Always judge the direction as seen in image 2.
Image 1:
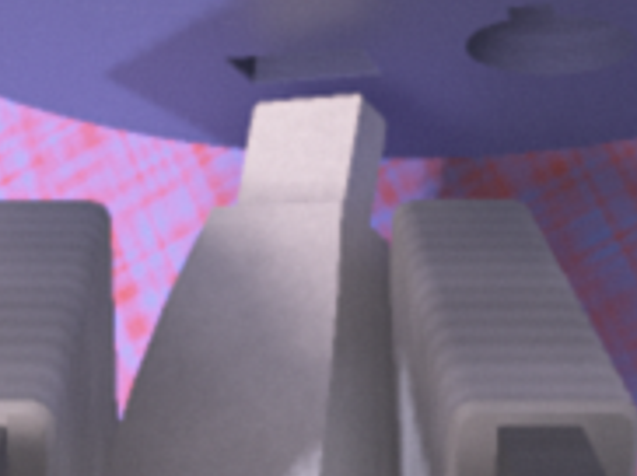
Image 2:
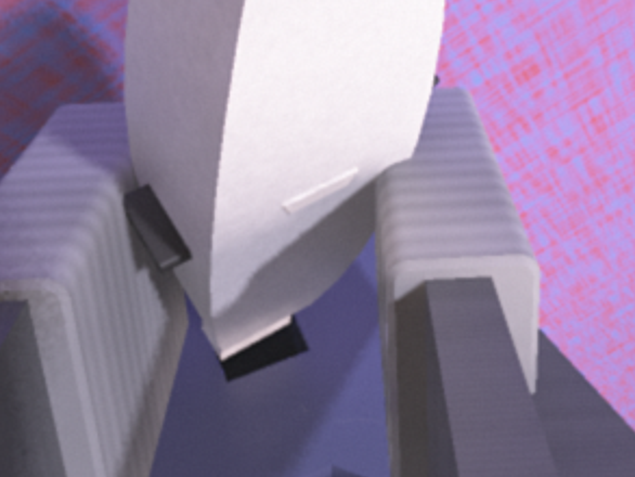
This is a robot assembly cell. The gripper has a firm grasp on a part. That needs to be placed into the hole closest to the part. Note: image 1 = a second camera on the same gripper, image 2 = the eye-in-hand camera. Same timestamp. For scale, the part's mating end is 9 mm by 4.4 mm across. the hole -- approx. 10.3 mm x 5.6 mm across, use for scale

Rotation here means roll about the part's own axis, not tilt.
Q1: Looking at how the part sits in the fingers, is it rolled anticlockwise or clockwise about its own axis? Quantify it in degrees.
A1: 30.4° anticlockwise
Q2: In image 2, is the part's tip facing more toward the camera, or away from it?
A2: away
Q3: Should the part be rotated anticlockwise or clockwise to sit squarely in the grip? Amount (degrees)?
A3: 30.4° clockwise
